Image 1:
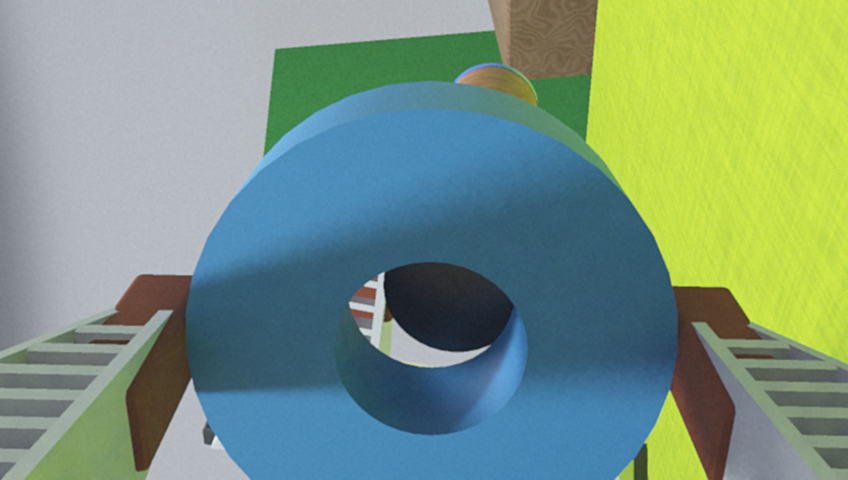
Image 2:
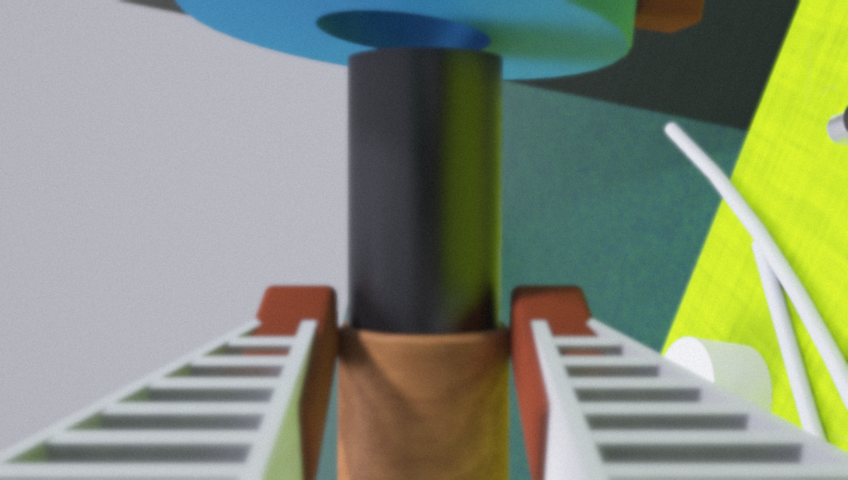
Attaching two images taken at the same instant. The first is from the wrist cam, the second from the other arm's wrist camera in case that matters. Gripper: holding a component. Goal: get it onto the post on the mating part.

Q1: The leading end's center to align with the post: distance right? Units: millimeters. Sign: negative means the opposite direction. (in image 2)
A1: 3
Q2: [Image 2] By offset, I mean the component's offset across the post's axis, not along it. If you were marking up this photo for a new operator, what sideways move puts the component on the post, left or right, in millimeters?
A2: Right, 3 mm
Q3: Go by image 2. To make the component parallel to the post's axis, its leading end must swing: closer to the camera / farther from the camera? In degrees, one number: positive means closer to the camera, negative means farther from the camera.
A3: -3
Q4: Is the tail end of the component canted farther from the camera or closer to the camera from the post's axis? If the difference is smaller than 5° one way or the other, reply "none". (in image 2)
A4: none
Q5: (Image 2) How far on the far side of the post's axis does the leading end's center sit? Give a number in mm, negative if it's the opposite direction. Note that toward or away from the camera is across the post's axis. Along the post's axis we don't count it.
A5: 0
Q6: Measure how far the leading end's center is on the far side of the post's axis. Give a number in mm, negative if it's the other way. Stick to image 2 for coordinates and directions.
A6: 0
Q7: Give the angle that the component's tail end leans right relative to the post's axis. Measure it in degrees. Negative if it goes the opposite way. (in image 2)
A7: 6
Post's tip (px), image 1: (453, 289)
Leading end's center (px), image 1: (431, 292)
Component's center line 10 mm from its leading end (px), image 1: (431, 327)
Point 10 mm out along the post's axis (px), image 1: (446, 325)
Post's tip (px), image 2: (425, 59)
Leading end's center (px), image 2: (403, 34)
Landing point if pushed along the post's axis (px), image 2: (403, 59)
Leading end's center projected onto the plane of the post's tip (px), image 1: (434, 282)
